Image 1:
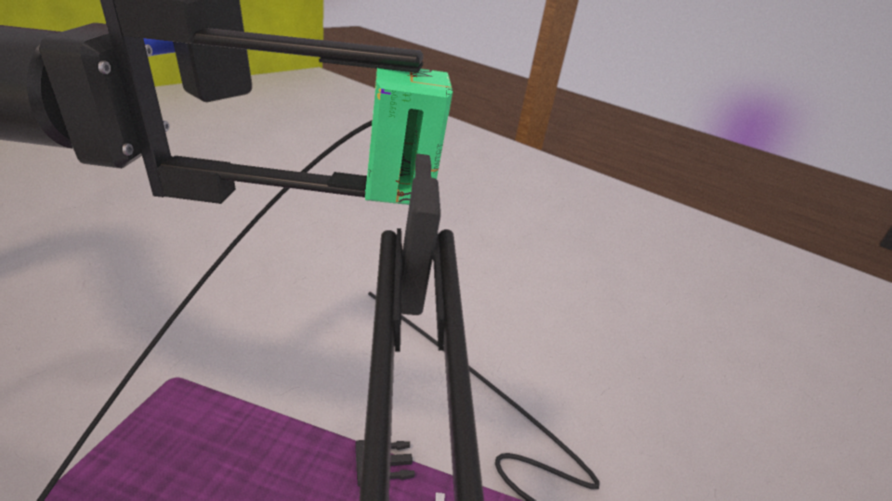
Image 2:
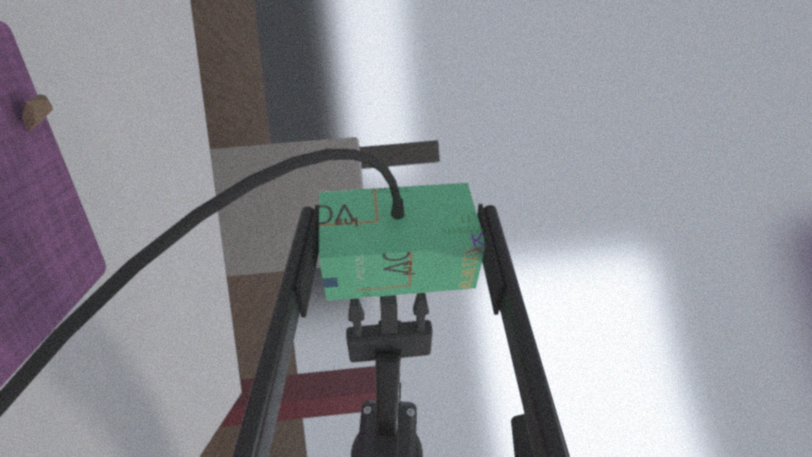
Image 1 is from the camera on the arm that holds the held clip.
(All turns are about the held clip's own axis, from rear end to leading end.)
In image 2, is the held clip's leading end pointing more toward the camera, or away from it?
Toward
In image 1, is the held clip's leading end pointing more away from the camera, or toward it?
Away
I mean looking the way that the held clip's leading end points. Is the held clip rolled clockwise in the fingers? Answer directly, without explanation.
Yes
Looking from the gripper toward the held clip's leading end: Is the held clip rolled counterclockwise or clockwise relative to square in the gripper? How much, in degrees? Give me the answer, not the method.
9° clockwise
